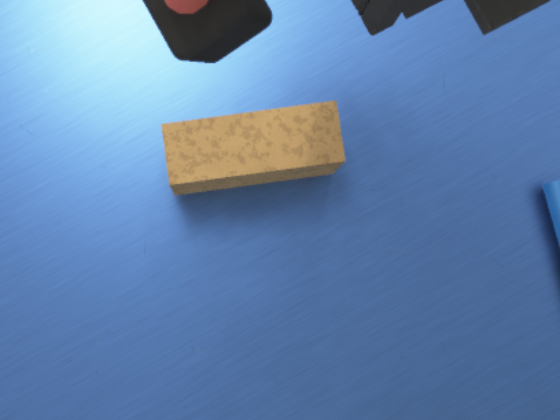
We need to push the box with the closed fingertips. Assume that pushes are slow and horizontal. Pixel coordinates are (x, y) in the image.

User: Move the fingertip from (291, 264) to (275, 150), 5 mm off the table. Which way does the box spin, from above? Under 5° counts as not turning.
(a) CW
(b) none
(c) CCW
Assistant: c
